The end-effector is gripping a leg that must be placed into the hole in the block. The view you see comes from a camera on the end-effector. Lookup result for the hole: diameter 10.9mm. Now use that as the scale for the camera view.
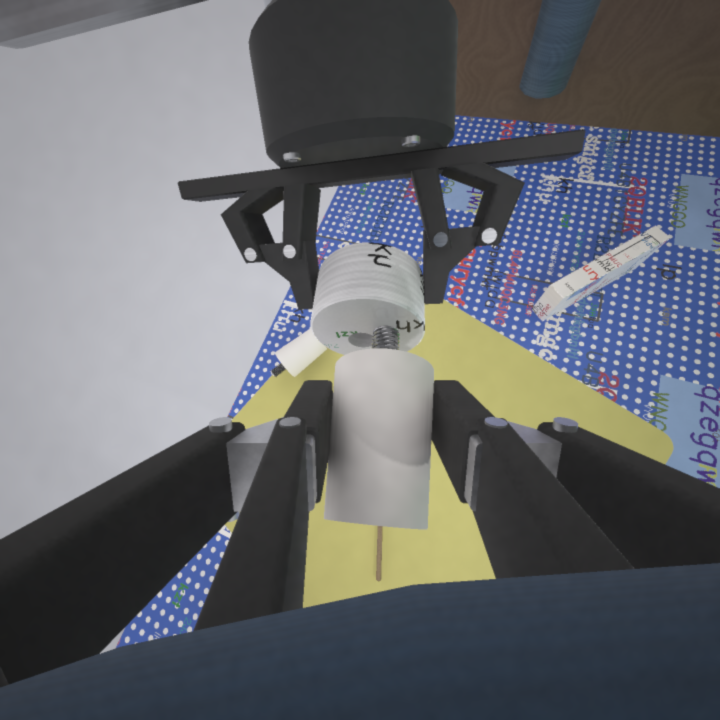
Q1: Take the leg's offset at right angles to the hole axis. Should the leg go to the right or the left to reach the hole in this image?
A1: The left

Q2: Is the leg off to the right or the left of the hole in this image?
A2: The right

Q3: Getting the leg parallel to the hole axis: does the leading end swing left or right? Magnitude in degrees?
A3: 1.2° left

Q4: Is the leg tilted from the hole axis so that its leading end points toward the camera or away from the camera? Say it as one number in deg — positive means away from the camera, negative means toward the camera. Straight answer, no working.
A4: -0.5

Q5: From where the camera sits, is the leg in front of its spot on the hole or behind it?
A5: in front

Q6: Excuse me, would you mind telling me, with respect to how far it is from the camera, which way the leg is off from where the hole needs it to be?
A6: Too near the camera
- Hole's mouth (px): (362, 340)
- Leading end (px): (386, 332)
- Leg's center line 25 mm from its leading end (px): (382, 397)
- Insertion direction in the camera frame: [0.07, -0.89, 0.45]
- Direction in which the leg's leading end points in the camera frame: [0.09, -0.89, 0.44]

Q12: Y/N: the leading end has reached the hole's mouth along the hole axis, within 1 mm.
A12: Yes
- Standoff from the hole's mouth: 0.3 mm
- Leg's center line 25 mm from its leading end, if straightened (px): (384, 397)
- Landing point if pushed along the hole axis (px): (386, 331)
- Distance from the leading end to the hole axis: 11.3 mm
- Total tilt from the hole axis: 1.3°
